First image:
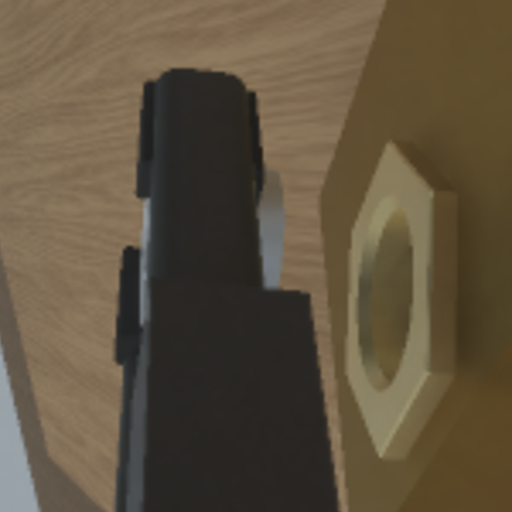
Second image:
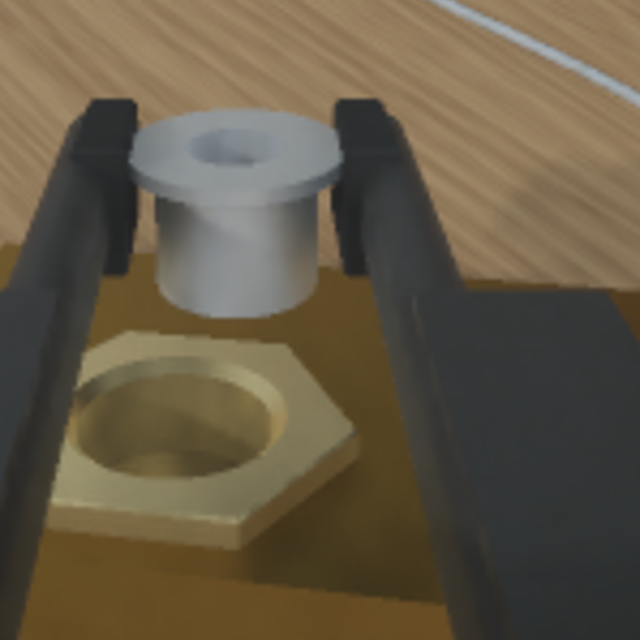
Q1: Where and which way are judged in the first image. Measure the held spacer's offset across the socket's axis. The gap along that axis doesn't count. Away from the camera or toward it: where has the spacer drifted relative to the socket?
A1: Toward it
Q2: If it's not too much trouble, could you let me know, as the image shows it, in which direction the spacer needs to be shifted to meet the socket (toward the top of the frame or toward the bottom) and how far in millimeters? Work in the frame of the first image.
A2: Toward the bottom of the frame, 6.3 mm
